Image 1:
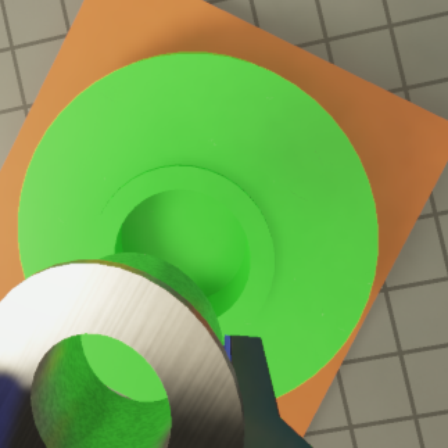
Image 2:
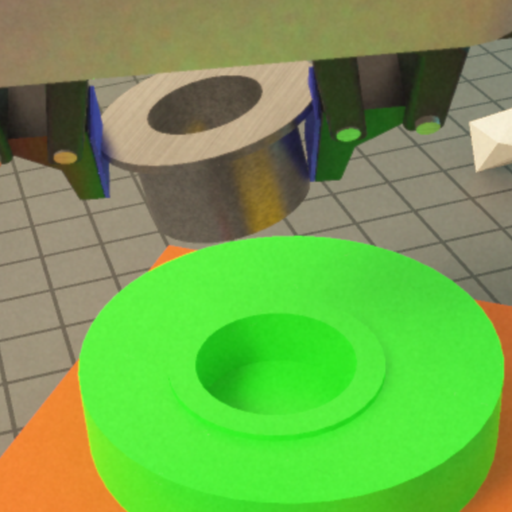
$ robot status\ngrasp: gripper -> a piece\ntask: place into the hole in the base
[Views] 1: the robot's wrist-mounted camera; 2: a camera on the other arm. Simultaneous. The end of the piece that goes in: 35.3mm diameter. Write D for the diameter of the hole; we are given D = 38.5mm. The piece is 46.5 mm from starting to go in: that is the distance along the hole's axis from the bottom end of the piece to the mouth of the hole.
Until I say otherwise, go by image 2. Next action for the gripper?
Tilt the piece's rear end 11° to the right, pivoting on its leading end. Move the piece 8.1 mm to the right. Then guide it straight in.
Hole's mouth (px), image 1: (181, 257)
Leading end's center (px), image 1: (137, 339)
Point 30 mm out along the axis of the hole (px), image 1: (178, 307)
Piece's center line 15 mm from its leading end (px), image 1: (113, 381)
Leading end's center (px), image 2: (230, 196)
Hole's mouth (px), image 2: (275, 361)
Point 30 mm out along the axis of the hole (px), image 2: (270, 257)
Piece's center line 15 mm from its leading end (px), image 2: (213, 136)
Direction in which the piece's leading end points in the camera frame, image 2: [0.29, 0.81, 0.52]
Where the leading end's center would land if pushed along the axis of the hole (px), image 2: (241, 361)
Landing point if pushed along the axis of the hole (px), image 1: (153, 253)
